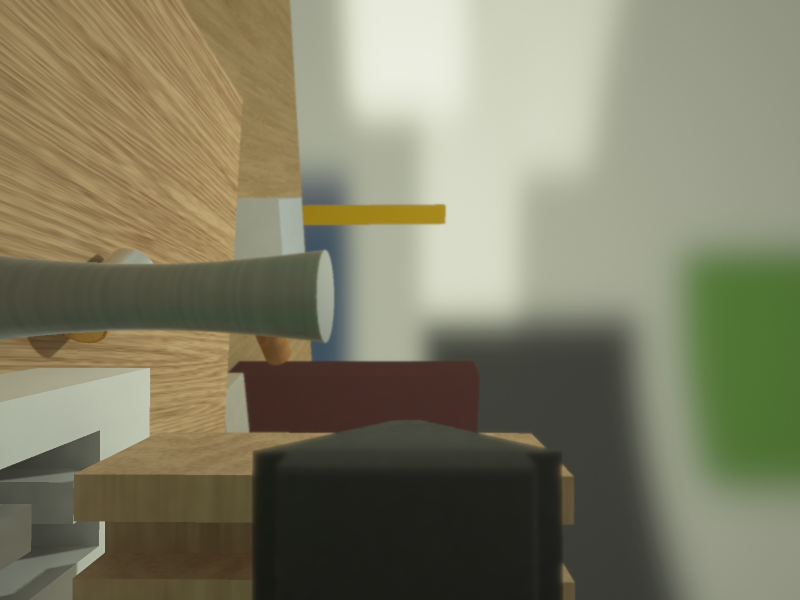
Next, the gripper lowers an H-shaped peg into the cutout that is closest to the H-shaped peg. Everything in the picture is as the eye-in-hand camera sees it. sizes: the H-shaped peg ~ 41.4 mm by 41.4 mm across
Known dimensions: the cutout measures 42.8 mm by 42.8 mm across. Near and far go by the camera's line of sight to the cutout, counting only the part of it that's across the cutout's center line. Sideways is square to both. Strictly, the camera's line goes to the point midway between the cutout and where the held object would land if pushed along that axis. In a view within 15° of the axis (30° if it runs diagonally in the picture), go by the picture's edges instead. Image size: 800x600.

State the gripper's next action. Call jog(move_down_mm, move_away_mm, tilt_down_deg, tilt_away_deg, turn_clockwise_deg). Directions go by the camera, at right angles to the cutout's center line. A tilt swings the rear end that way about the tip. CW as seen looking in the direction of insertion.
jog(0.0, 0.2, 0, 0, 0)

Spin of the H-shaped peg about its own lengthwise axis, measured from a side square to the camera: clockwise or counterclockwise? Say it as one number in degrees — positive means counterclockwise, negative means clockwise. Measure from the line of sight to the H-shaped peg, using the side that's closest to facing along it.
25

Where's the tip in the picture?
(121, 514)

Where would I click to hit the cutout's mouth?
(53, 514)

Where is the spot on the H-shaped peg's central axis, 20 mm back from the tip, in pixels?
(183, 515)

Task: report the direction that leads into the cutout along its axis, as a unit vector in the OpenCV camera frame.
[-1.00, 0.00, 0.02]

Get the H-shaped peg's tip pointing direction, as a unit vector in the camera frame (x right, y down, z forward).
[-1.00, 0.00, 0.02]

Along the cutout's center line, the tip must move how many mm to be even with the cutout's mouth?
22 mm

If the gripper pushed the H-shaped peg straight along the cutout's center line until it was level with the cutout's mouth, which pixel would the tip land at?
(53, 514)

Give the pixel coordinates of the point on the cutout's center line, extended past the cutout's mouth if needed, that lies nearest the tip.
(121, 514)
